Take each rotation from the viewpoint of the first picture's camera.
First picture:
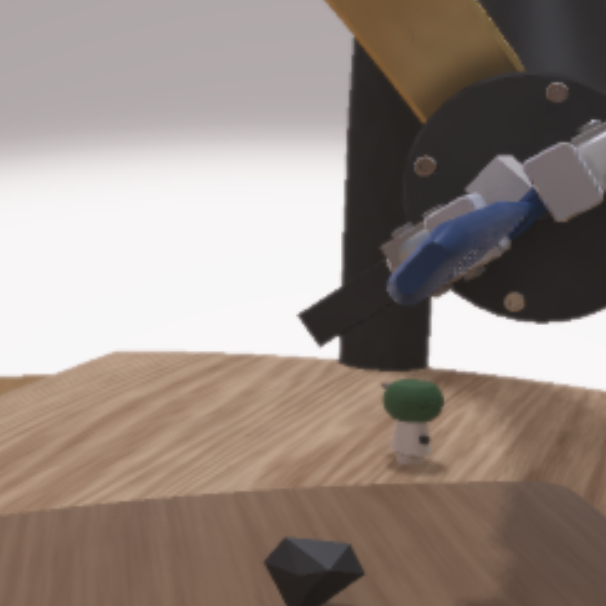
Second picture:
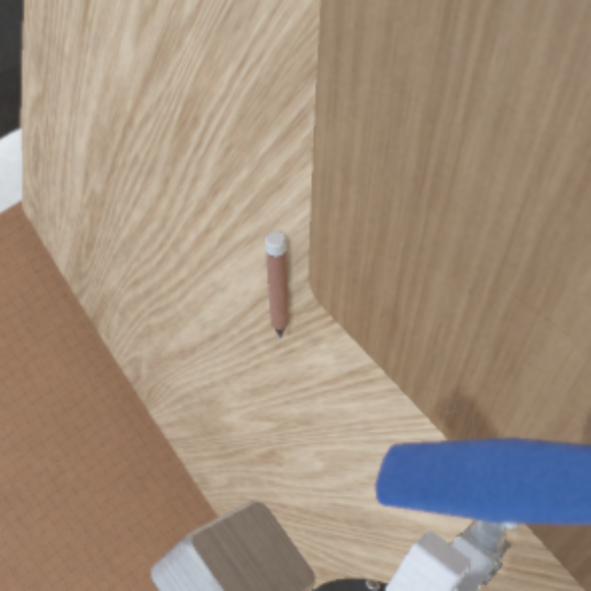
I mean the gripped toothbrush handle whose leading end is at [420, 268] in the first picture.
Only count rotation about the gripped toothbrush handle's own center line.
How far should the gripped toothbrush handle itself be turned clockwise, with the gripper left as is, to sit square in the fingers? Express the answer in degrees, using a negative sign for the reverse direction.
16
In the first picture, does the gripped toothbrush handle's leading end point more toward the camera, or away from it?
Toward
